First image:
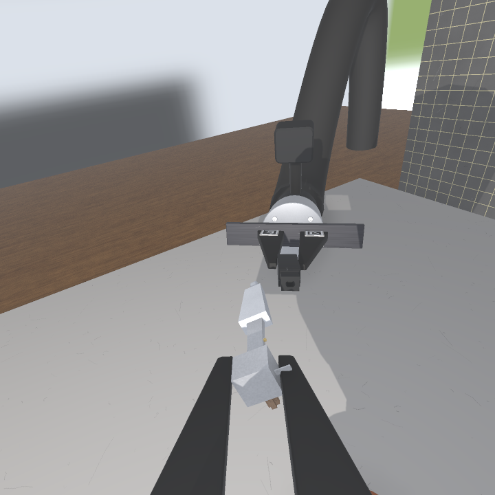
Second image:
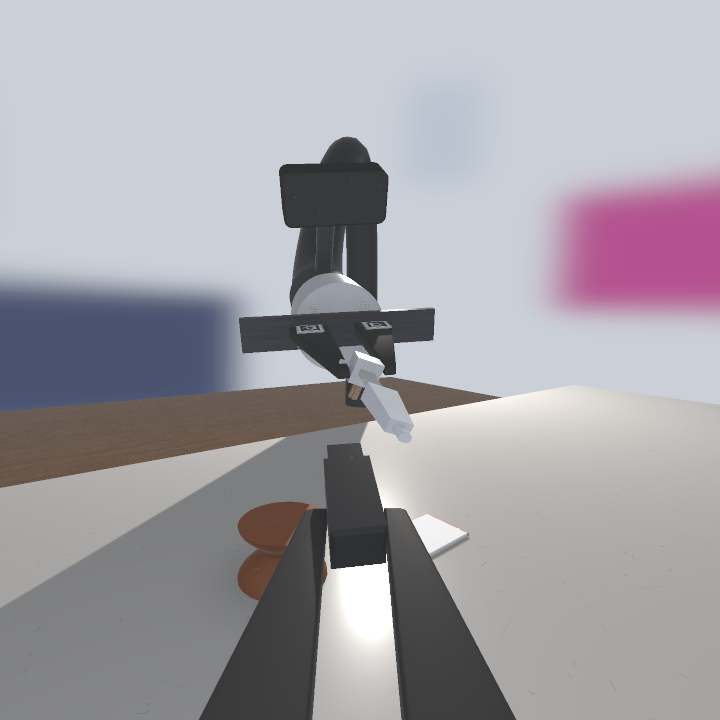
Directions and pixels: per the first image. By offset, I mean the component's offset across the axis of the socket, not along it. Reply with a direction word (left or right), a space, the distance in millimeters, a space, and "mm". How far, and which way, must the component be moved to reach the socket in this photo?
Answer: right 21.5 mm

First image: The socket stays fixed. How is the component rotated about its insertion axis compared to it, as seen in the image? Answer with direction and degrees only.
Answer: counterclockwise 23.7 degrees

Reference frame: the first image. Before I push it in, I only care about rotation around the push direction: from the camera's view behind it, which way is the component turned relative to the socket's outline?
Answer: Counterclockwise

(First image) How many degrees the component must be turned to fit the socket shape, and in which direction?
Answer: 23.7° clockwise

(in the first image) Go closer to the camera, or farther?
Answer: Farther.

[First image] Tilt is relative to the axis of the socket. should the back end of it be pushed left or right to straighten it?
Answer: left

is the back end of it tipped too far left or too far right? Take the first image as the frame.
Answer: right

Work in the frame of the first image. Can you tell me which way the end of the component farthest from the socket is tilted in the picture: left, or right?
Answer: Right

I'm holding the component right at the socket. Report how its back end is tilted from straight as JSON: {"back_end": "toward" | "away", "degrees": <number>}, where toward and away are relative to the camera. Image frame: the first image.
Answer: {"back_end": "away", "degrees": 3.6}

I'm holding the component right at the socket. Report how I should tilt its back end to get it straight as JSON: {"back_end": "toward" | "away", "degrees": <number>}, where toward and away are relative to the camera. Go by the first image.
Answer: {"back_end": "toward", "degrees": 3.6}

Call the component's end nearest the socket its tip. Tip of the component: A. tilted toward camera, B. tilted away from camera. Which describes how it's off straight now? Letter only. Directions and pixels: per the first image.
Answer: A

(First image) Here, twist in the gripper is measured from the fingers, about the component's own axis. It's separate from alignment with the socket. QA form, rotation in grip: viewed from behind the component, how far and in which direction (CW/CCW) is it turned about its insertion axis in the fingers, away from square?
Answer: 23.7° CCW

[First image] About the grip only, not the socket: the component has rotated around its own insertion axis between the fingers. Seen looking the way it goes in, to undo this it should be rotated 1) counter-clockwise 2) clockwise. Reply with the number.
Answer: 2
